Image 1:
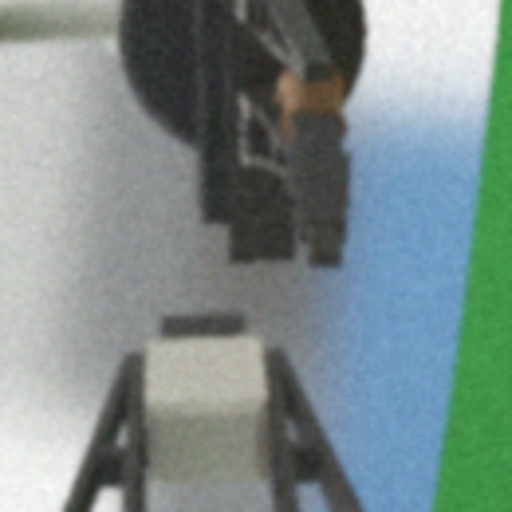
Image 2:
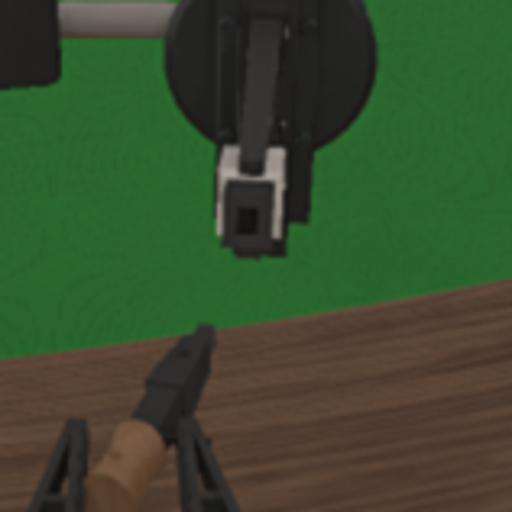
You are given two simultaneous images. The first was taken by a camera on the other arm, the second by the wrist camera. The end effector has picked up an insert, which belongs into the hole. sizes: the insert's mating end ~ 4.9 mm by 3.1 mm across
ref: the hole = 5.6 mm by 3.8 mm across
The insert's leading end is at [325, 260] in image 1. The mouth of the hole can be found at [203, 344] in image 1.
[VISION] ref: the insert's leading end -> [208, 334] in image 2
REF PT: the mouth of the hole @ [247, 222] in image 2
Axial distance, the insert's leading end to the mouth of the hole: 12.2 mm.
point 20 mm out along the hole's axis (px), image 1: [201, 274]
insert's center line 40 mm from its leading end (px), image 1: [314, 111]
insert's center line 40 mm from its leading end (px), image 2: [129, 467]
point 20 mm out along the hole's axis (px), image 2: [240, 268]
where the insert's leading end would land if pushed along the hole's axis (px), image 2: [214, 303]
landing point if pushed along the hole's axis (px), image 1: [335, 302]
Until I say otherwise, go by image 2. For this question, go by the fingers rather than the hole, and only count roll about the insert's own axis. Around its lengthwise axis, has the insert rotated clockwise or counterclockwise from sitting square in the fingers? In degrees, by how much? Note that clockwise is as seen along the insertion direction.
Hard to tell from this view: somewhere between 1° clockwise and 29° counterclockwise. A closer look or another angle would help.
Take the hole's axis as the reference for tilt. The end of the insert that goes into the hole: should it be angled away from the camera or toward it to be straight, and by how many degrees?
Away from the camera, 5°
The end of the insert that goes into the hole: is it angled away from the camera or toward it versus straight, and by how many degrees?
Toward the camera, 5°
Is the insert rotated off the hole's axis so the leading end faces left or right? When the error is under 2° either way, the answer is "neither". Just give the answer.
right
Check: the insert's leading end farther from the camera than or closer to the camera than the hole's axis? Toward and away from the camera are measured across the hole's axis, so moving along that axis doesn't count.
farther
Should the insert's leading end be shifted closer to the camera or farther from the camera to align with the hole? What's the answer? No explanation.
closer
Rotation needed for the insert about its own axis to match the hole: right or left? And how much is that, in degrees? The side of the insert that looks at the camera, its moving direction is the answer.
Hard to tell from this view: somewhere between 20° left and 10° right. I'd look again from closer, or from another side.
